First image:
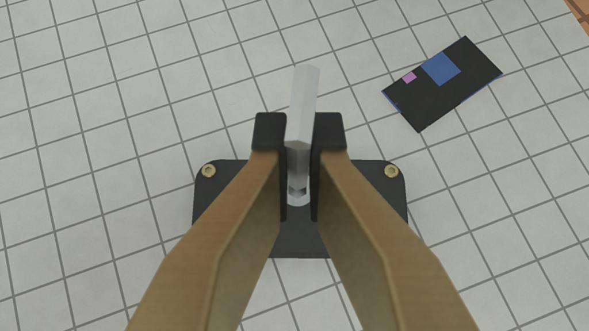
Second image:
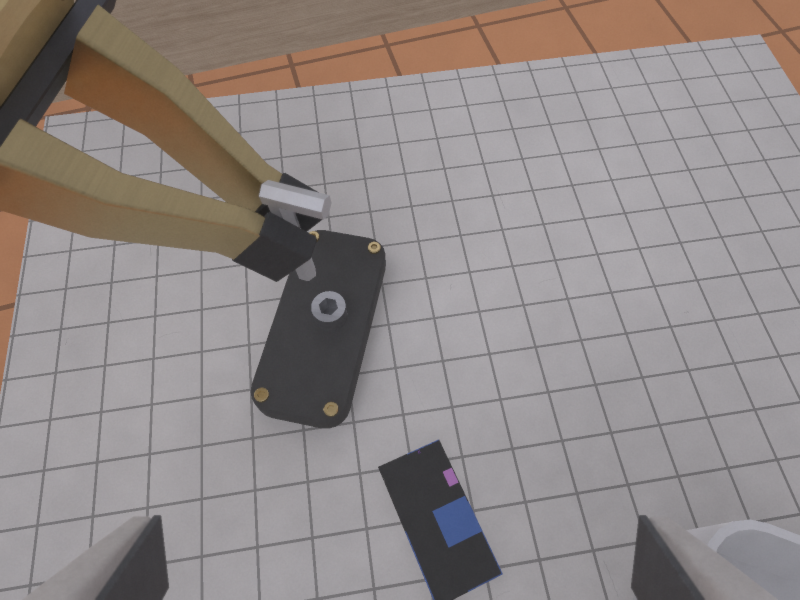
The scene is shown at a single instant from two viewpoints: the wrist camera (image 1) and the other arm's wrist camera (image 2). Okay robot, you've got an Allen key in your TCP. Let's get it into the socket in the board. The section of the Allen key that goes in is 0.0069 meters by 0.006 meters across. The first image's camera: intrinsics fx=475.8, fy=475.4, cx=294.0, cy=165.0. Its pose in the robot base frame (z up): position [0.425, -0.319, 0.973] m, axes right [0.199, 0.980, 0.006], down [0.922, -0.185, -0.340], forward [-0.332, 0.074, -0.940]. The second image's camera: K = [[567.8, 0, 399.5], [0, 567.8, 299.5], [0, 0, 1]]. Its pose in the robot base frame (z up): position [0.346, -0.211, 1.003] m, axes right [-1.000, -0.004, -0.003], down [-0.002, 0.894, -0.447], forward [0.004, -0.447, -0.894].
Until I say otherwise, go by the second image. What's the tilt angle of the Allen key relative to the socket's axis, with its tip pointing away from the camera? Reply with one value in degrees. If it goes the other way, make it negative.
-2

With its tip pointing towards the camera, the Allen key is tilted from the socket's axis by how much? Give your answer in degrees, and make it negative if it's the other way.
+2

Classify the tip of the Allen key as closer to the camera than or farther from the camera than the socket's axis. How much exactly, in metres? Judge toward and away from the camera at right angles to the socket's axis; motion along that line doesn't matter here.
0.0024 m farther

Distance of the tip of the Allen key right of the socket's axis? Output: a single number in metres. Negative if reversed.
-0.0040

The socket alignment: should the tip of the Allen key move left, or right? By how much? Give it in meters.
0.0040 m right

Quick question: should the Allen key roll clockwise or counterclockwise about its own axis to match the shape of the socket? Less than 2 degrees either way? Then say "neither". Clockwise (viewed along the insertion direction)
counterclockwise

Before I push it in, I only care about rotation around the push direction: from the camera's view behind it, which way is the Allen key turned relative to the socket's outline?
Clockwise

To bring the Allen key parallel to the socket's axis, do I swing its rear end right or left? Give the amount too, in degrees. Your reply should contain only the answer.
3 degrees right

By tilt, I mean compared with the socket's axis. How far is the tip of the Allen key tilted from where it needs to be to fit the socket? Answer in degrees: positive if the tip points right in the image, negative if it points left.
+3°
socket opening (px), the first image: (297, 188)
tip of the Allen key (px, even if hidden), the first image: (298, 180)
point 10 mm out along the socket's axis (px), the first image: (297, 180)
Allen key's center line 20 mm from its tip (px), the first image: (298, 162)
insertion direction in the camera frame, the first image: [-0.01, 0.34, 0.94]
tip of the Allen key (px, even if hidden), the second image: (307, 273)
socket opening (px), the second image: (328, 306)
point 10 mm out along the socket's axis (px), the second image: (325, 294)
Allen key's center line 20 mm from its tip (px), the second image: (294, 241)
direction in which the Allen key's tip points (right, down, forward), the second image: [0.06, 0.46, 0.89]
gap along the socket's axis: 0.0241 m
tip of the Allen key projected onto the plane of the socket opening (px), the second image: (316, 304)
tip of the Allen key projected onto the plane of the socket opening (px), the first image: (297, 201)
